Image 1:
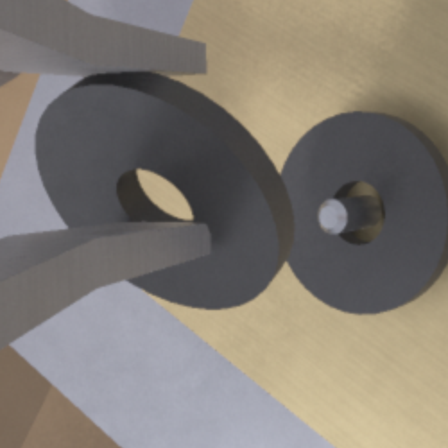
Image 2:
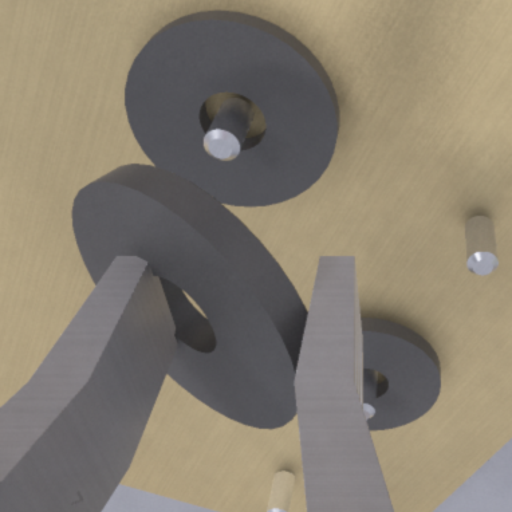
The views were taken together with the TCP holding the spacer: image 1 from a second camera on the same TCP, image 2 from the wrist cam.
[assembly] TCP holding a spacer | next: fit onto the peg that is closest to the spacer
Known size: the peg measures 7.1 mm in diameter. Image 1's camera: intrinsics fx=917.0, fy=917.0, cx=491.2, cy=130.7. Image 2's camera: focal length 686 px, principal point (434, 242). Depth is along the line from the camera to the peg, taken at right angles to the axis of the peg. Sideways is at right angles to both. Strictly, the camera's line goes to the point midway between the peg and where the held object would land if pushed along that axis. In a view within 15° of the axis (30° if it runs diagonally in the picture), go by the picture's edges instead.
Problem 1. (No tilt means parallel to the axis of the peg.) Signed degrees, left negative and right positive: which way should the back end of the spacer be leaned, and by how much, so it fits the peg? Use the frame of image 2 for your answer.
+27.3°

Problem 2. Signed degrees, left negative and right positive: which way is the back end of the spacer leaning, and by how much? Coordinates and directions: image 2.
-27.3°

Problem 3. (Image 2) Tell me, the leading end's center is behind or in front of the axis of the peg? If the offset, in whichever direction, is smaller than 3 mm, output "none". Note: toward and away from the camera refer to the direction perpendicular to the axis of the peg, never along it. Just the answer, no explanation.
in front

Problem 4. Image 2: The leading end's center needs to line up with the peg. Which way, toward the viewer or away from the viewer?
away

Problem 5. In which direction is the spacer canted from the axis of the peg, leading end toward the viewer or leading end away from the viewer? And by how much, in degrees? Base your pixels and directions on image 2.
toward, 17.8°

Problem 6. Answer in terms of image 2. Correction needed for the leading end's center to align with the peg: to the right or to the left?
left

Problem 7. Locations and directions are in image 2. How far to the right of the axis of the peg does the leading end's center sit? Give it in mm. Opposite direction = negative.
7.4
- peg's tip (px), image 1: (328, 217)
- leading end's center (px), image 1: (174, 185)
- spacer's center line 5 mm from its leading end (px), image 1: (155, 204)
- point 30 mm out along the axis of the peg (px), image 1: (229, 232)
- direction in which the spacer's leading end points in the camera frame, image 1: [0.32, -0.53, 0.78]
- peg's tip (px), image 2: (220, 148)
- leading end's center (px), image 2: (208, 293)
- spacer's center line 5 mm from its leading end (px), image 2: (182, 314)
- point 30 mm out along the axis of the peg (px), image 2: (175, 243)
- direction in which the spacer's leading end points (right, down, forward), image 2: [0.53, -0.54, 0.65]
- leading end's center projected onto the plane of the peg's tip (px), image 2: (264, 146)
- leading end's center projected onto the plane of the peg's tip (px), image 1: (325, 174)
